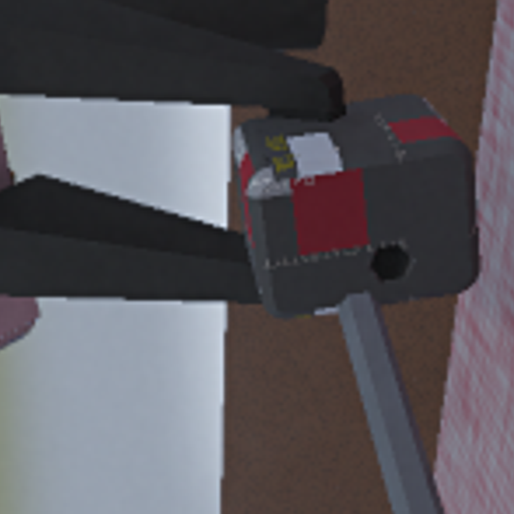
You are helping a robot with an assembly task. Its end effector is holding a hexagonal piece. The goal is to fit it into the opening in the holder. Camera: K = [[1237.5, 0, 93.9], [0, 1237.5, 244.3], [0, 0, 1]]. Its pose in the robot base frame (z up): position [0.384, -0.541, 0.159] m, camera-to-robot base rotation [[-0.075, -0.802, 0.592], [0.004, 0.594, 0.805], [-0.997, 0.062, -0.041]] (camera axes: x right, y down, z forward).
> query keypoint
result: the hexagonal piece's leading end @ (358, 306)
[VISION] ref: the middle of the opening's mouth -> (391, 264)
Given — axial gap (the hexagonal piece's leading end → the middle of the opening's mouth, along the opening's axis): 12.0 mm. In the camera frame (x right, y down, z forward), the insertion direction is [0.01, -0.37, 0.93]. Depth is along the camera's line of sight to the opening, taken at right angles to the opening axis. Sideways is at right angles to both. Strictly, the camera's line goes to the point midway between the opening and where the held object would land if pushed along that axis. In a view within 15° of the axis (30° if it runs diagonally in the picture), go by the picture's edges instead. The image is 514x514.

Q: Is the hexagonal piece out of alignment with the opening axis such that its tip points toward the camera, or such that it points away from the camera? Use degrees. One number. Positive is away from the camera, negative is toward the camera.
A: -19

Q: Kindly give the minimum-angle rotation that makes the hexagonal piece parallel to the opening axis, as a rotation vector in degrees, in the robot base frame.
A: [0, 3, 20]

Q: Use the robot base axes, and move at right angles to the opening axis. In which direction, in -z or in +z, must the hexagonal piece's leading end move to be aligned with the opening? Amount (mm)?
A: -z, 7.8 mm

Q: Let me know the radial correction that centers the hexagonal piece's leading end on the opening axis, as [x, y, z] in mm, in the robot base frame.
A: [0.8, -2.3, -7.8]

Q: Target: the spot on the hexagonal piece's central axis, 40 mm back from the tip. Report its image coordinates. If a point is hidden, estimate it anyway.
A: (416, 502)

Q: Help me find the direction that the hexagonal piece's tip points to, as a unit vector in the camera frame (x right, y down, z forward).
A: [-0.05, -0.66, 0.75]

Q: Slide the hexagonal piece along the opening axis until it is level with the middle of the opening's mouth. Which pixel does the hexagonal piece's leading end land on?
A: (345, 278)
